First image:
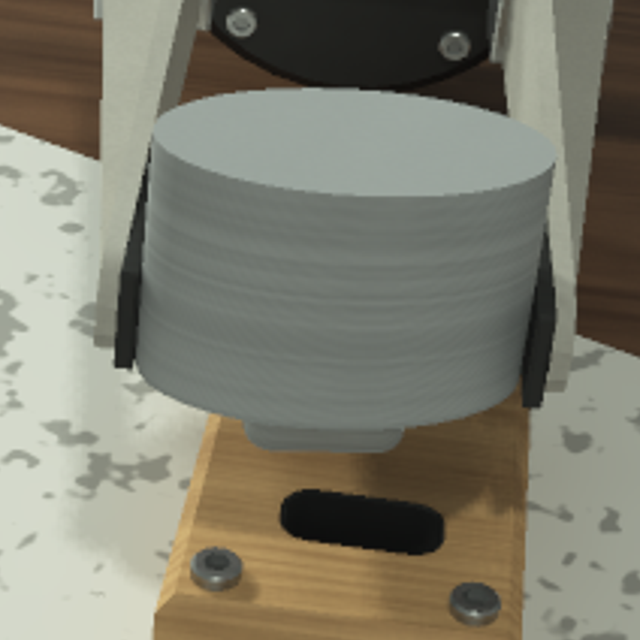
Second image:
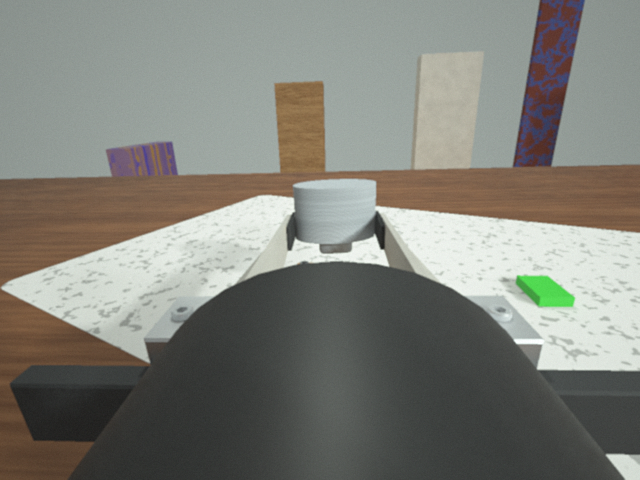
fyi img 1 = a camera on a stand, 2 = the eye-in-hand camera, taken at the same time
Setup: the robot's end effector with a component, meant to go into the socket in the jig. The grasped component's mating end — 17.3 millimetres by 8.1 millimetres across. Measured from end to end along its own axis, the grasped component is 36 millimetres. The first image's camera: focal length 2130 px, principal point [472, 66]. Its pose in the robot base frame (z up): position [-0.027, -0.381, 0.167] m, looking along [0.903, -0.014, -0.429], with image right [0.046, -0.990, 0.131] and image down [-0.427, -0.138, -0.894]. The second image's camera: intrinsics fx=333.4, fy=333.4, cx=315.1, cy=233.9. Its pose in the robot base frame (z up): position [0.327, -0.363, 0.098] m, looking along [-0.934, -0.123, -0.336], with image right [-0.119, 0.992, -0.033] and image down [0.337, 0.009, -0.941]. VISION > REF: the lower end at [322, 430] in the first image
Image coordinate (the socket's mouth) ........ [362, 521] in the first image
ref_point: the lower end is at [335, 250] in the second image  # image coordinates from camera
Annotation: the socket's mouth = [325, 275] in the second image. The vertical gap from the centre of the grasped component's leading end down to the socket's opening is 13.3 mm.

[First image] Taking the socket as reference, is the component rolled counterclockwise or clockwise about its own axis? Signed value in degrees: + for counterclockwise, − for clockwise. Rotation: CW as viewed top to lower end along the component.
+11
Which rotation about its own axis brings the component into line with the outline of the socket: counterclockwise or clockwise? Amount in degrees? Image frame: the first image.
11° clockwise
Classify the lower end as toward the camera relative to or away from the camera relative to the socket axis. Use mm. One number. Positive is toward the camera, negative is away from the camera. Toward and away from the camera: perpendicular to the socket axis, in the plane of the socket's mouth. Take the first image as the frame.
+2.4
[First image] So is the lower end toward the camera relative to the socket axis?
Yes
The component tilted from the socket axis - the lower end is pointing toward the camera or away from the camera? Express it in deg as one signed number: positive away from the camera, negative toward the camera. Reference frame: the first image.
0
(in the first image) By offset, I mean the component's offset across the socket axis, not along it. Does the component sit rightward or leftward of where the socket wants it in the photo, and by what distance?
Leftward, 5.7 mm
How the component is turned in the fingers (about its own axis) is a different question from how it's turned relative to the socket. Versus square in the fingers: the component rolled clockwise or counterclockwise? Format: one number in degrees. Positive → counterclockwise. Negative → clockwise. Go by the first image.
+8
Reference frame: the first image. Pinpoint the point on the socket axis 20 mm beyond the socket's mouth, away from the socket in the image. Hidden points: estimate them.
[383, 373]
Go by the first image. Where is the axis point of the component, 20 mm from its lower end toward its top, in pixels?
[341, 273]
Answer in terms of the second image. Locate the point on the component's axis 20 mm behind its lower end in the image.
[335, 214]
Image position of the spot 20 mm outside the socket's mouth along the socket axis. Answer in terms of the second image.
[324, 240]
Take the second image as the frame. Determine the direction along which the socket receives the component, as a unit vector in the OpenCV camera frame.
[0.03, 0.94, 0.34]
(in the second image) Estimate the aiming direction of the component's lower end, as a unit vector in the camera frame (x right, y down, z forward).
[0.03, 0.94, 0.34]
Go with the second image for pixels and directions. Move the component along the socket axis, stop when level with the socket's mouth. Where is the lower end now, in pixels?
[335, 273]
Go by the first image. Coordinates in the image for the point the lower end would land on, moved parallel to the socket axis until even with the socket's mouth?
[310, 528]
